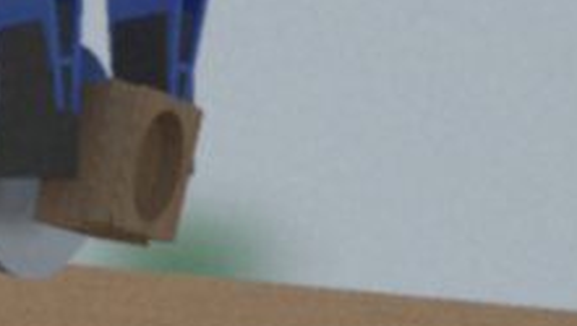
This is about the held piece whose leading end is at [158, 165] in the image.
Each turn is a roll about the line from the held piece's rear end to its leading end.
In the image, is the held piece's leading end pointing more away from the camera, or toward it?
Toward
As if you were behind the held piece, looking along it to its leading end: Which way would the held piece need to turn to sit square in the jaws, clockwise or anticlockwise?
Clockwise
